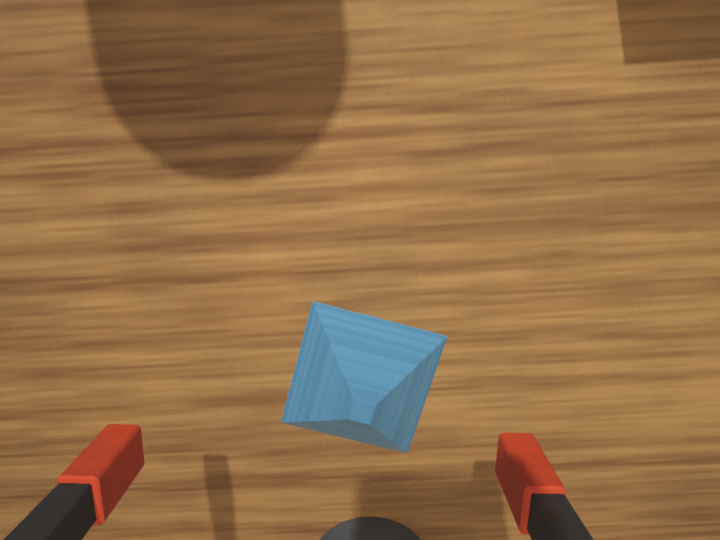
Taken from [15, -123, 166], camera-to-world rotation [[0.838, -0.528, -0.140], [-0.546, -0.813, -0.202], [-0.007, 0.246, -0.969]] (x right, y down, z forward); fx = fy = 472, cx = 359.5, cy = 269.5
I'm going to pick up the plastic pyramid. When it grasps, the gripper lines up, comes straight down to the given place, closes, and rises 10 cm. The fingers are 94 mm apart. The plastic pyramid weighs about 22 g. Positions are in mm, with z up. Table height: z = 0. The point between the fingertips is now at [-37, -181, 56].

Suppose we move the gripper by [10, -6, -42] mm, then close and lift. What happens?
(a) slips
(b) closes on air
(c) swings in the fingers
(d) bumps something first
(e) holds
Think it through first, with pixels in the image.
Open fingertips: [229, 371] and [496, 377]
Their height above the table: 14 mm
Way in: clear.
The fingers overlap it by 9 mm from their tips.
They meet a corner or a slope.
That's too steep for friction to hold.
Answer: a

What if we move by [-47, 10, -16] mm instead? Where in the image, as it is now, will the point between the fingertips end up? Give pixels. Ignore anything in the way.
[180, 465]

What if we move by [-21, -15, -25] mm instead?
[301, 466]

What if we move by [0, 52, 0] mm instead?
[198, 290]

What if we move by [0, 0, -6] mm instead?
[321, 435]

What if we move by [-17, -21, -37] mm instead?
[323, 451]
